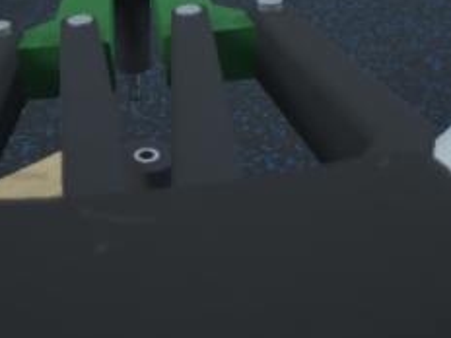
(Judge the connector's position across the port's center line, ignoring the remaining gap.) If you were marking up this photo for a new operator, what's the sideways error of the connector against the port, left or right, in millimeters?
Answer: Left, 2 mm
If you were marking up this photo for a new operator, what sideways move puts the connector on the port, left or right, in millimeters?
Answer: Right, 2 mm
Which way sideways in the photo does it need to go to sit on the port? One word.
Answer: right
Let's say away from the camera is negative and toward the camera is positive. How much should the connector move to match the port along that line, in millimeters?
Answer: +10 mm
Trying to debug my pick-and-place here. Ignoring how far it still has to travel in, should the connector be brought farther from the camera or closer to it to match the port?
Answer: Closer
